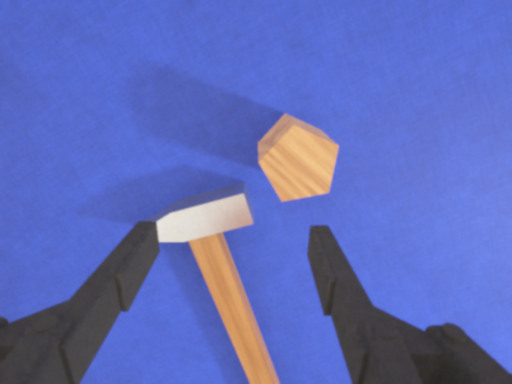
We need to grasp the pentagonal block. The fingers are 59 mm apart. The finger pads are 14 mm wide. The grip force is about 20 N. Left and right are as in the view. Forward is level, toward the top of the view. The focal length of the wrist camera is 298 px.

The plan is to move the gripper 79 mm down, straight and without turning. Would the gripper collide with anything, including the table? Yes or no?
Yes

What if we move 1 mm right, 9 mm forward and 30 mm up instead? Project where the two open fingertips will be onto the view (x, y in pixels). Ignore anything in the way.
[127, 261] and [330, 266]

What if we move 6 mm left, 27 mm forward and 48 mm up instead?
[46, 243] and [325, 249]

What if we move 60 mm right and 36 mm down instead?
[298, 200] and [414, 202]

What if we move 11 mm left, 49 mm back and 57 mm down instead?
[177, 257] and [270, 259]

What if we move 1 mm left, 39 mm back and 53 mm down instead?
[191, 247] and [288, 249]

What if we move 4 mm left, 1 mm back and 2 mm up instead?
[146, 240] and [297, 244]

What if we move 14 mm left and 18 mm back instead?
[129, 274] and [271, 277]
